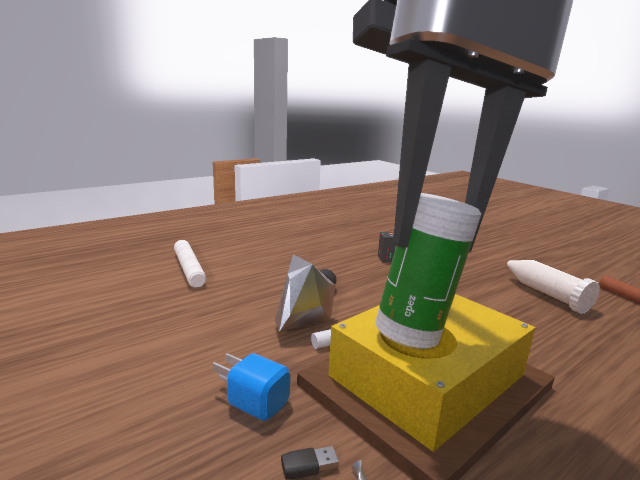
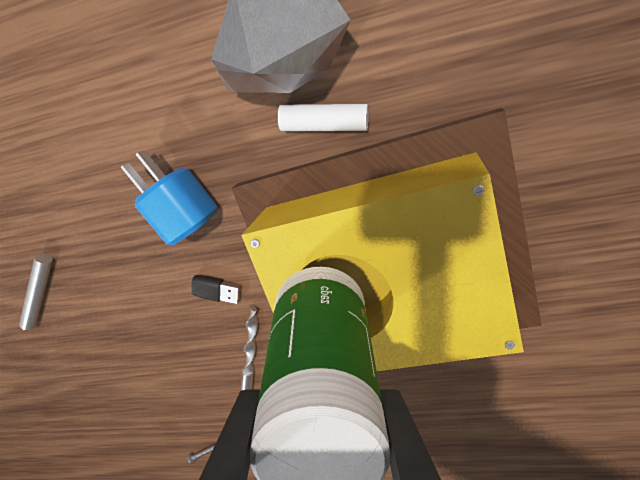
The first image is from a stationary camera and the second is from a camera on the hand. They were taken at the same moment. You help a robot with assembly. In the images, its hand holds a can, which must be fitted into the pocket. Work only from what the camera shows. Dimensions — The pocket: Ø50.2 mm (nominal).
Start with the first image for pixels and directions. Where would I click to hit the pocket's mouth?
(418, 336)
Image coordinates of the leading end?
(406, 333)
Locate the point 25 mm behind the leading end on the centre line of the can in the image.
(416, 298)
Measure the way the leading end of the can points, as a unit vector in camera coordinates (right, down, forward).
[-0.21, 0.94, 0.27]
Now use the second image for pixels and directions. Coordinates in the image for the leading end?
(319, 303)
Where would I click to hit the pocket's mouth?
(341, 300)
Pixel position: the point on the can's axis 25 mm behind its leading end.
(319, 335)
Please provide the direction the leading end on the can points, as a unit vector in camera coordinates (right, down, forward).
[0.00, -0.41, 0.91]
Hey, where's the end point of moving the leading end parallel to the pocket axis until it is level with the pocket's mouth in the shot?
(321, 298)
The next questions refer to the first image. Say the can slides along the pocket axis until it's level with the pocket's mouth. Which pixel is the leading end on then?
(405, 339)
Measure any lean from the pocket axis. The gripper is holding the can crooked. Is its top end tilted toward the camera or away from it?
away
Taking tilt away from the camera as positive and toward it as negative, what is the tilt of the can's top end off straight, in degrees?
+7°
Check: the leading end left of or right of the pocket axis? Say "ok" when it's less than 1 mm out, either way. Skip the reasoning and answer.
Left
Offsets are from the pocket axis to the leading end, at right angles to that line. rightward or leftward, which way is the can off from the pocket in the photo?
leftward
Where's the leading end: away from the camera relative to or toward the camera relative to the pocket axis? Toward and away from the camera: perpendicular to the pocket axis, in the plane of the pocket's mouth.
Toward
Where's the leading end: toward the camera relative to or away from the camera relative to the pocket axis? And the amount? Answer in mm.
6.2 mm toward
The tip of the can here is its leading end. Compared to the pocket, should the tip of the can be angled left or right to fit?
Right.
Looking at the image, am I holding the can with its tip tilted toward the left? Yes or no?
Yes
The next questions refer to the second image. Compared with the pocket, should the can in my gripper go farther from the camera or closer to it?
It should go closer to the camera.
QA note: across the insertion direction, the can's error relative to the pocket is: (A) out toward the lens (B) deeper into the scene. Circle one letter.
B
